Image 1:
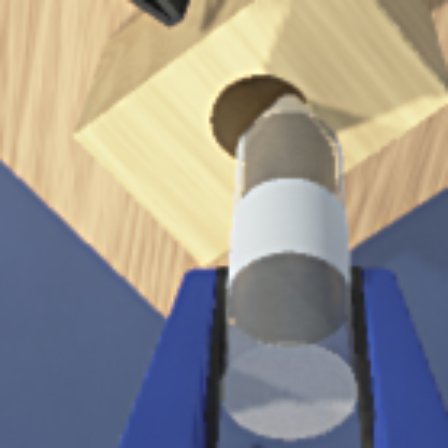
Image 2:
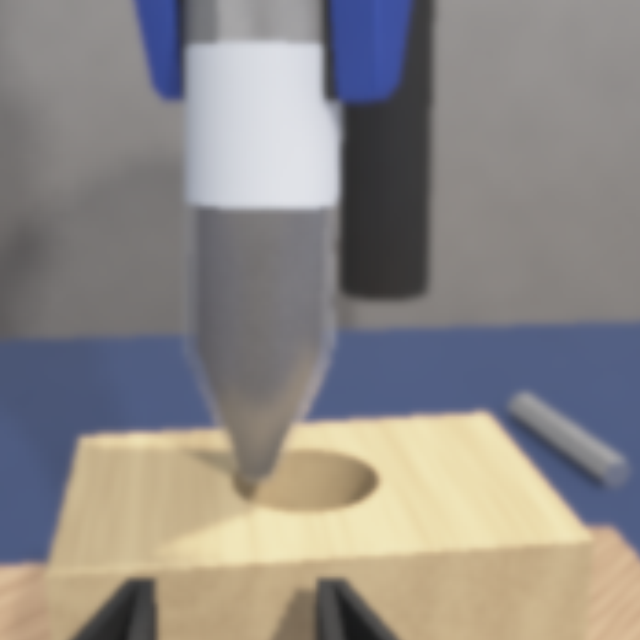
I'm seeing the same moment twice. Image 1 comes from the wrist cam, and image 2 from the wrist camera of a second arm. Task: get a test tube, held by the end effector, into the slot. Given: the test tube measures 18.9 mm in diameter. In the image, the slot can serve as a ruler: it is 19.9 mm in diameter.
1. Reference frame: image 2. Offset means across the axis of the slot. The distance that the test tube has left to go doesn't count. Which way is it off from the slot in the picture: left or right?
Left
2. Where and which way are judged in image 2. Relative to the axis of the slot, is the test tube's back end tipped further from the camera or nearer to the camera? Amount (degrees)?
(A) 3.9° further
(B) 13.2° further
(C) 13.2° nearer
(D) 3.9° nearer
A
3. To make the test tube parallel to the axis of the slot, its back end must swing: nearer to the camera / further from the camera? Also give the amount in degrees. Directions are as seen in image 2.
nearer, 3.9°
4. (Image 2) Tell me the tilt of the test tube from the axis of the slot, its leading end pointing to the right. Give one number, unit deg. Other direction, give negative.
-2.7
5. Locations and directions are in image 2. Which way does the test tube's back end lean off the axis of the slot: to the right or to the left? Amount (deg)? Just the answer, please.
right, 2.7°
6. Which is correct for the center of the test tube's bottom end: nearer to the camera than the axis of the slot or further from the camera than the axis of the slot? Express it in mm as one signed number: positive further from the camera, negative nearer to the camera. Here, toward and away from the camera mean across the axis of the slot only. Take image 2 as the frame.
0
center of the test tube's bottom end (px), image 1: [289, 105]
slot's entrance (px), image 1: [261, 121]
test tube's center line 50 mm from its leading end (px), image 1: [289, 278]
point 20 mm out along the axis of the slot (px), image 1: [259, 174]
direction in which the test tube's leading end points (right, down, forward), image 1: [0.00, -0.55, 0.83]
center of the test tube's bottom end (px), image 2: [256, 477]
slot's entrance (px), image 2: [305, 478]
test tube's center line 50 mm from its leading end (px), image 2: [262, 93]
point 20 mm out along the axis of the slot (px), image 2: [302, 336]
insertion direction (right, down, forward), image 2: [0.04, 0.96, 0.29]
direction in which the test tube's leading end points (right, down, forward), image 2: [-0.01, 0.97, 0.23]
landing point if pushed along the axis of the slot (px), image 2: [256, 479]
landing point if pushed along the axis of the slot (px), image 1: [289, 104]
